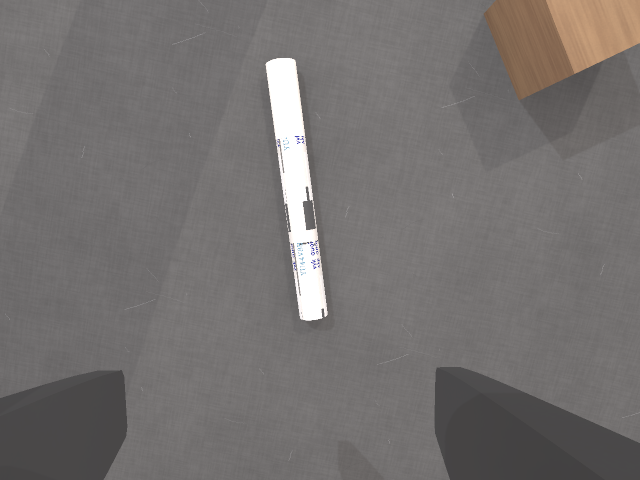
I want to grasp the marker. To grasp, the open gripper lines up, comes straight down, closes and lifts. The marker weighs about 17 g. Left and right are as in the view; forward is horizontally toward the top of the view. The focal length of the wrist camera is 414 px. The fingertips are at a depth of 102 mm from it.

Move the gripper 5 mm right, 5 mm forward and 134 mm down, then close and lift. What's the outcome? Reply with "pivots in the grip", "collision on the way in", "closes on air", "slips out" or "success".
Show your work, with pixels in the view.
Open fingertips: (243, 275) and (378, 274)
Their height above the table: 8 mm
Way in: clear.
The fingers overlap it by 8 mm from their tips.
Width at the pads: 17 mm
Once gripped, the pads press on it head-on.
Weight: about 17 g
Center of mass: (297, 193), 47 mm horizontally from the middle of where it's gripped
The pads can hold that.
Answer: success
